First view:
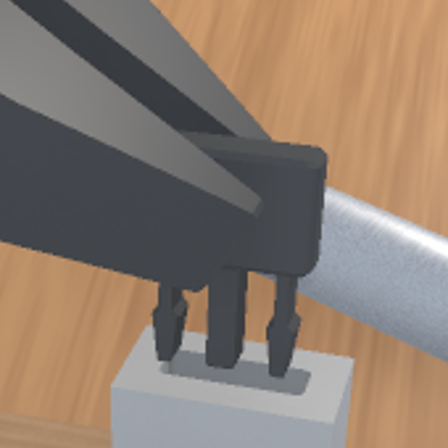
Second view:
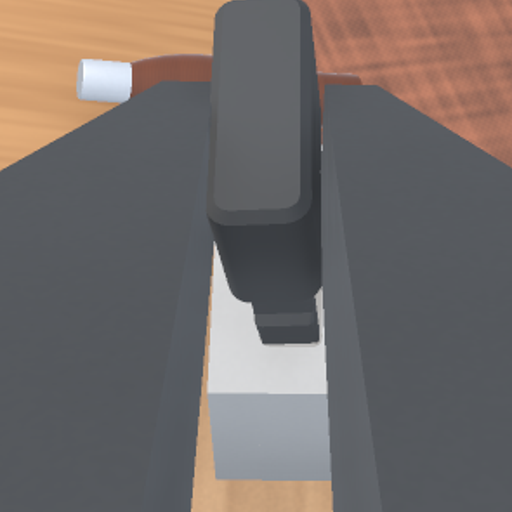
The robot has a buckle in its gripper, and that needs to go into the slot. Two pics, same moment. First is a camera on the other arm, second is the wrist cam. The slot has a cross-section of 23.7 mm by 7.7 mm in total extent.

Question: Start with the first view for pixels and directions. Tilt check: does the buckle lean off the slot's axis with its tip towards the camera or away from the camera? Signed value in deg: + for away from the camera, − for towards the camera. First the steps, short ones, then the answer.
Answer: If it were straight, the buckle would be seen about 58° from end-on
It's seen about 64° from end-on
Its tail end leans 64 - 58 = 6° away from the camera, so its tip points towards the camera
Final answer: -6

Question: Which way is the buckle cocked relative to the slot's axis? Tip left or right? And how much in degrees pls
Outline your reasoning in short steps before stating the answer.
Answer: Tip at (224, 360)
30 mm back along its center line: (234, 180)
If it were straight, that would be at (232, 188)
The difference has a component of 1.4 px right
At about 6.73 px/mm, that's 1.4 / 6.73 = 0.2 mm
Its tail end leans asin(0.2 / 30) = 0° that way
Final answer: 0 degrees

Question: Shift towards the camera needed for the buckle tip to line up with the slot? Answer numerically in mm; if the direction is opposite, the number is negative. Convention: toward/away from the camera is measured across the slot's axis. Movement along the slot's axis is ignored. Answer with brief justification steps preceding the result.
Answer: The first view: tip at (224, 360), slot at (235, 371)
The second view: tip at (290, 266), slot at (291, 260)
Let g be the gap along the axis, d the offset away from the first view's camera, and s the offset to the right in the first view
s ≈ -1.8 mm
In the first view it looks 1.8 mm out along the axis: 0.84 g + 0.54 d = 1.8
In the second view it looks 0.0 mm across the axis (right is positive): -0.96 d - 0.27 s = 0.0
Solving: g = 1.8 mm, d = 0.5 mm
Final answer: 0.5
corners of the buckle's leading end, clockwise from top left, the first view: (168, 342), (292, 360), (283, 378), (156, 360)
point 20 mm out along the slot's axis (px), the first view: (240, 261)
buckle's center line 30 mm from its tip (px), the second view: (265, 130)
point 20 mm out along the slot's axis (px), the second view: (296, 174)
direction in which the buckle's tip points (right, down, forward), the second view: [0.08, 0.53, 0.84]
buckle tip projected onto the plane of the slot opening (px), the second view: (290, 273)
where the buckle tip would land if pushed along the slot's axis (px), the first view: (224, 369)

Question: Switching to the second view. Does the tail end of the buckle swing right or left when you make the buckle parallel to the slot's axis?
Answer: right

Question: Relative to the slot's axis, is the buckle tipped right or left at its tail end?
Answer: left
